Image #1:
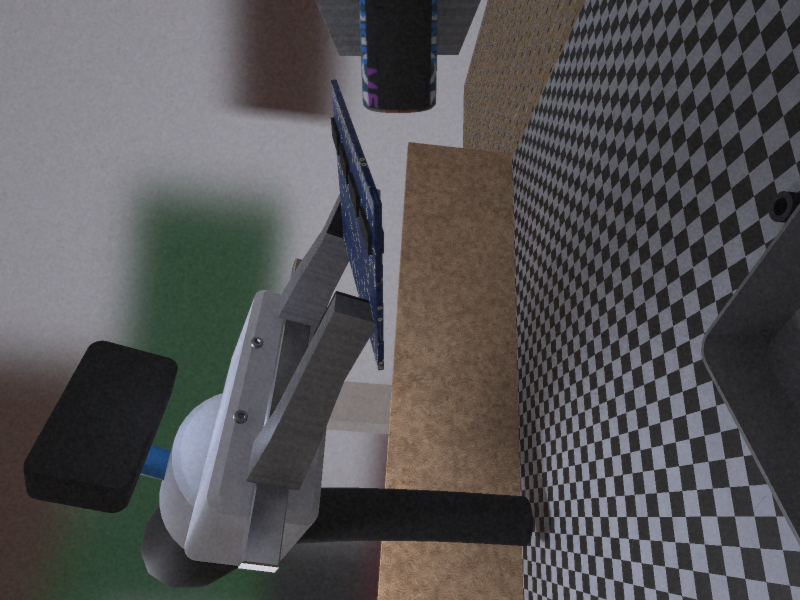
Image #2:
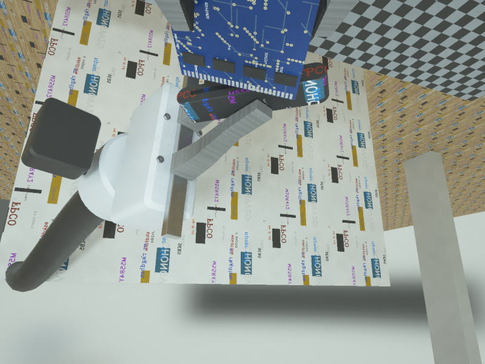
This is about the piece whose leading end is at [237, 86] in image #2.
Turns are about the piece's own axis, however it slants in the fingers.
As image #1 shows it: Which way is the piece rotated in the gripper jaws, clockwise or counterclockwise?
Counterclockwise
